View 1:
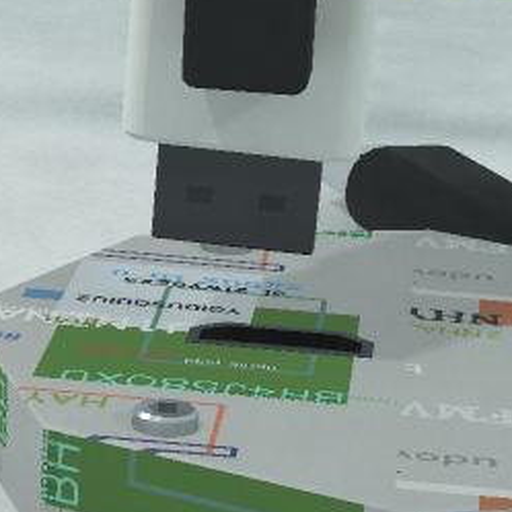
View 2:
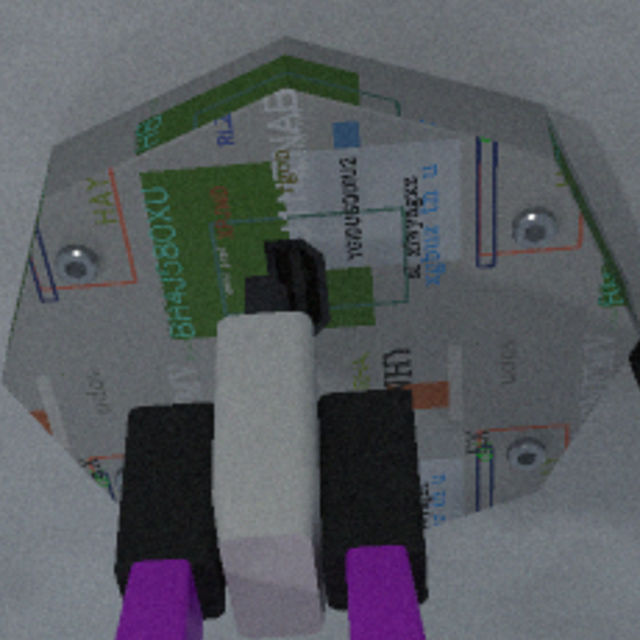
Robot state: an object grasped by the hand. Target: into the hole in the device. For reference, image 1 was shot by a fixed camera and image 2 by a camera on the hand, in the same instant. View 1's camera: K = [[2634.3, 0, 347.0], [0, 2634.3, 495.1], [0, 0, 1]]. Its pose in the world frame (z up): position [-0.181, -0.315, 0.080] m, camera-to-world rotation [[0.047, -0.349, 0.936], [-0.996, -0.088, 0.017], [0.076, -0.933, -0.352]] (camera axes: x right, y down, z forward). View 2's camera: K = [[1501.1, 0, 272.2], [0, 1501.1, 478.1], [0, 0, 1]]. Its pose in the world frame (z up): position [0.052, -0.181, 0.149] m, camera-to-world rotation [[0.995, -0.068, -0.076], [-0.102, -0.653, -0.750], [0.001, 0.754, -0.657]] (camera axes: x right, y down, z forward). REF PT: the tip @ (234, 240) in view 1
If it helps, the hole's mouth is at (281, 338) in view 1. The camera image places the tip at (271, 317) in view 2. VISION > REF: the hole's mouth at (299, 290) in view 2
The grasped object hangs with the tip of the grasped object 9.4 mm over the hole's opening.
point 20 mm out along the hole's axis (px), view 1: (296, 117)
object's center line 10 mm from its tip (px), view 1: (244, 127)
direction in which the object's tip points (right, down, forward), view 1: [-0.10, 0.93, 0.35]
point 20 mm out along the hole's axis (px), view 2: (301, 408)
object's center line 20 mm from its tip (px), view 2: (272, 448)
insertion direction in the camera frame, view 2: [0.00, -0.75, 0.66]
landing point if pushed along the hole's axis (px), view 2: (271, 264)
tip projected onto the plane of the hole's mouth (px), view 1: (227, 343)
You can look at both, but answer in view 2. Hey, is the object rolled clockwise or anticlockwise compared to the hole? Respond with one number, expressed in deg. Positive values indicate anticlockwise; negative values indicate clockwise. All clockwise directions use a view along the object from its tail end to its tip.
0
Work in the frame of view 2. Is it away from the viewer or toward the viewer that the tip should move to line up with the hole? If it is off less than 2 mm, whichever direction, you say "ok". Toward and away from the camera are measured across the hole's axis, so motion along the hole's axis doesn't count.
away
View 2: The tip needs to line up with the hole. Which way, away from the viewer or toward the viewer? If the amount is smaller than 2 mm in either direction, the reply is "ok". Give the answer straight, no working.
away
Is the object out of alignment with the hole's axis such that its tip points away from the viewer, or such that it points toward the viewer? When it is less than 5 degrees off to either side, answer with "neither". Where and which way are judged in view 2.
neither
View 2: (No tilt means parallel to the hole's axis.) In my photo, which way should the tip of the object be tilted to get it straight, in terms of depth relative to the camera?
Away from the camera
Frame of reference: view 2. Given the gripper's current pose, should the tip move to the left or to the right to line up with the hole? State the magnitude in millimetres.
3 mm right
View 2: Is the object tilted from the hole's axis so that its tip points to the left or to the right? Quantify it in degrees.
0 degrees
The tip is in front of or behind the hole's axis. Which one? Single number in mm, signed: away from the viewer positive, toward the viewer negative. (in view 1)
-3
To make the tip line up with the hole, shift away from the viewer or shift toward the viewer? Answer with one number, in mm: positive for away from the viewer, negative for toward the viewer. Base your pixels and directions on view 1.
3
